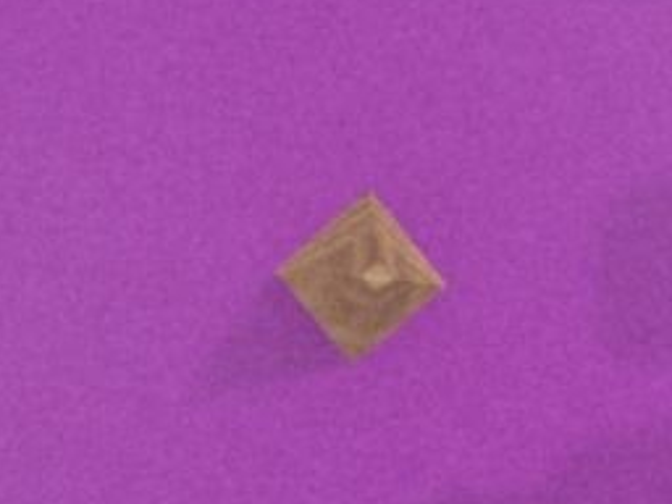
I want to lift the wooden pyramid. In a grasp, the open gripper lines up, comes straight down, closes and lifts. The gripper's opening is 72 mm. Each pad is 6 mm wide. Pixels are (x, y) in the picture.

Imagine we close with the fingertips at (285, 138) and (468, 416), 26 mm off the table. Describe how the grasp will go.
It's held firmly, and lifts cleanly.
